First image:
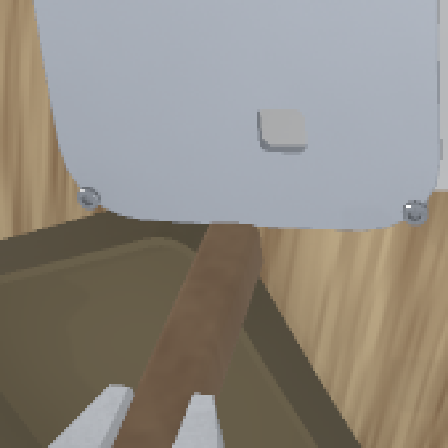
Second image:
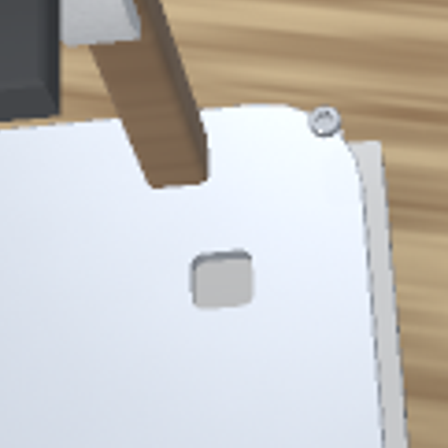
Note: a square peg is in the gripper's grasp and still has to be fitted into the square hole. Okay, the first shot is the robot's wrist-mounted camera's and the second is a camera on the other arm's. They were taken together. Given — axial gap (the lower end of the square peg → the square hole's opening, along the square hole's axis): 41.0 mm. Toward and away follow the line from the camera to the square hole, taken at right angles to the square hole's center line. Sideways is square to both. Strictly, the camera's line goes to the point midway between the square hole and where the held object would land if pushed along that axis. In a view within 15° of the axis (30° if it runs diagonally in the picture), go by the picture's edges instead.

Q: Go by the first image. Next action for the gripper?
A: It's lined up and straight, so push it straight in.
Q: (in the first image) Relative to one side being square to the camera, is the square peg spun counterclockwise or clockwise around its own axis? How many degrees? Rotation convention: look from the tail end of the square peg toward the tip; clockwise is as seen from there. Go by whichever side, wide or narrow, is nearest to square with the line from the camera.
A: Counterclockwise, 25 degrees
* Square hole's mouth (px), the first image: (281, 131)
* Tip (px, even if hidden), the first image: (236, 243)
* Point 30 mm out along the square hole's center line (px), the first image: (249, 208)
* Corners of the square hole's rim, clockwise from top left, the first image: (255, 108), (303, 109), (307, 153), (260, 151)
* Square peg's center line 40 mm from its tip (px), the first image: (173, 406)
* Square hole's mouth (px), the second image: (222, 279)
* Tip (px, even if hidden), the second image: (177, 160)
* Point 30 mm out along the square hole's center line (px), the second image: (189, 196)
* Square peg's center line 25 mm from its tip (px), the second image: (142, 68)
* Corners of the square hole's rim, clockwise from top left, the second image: (190, 255), (251, 248), (254, 304), (192, 311)
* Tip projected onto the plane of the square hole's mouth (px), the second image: (223, 278)
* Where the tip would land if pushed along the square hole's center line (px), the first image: (282, 132)
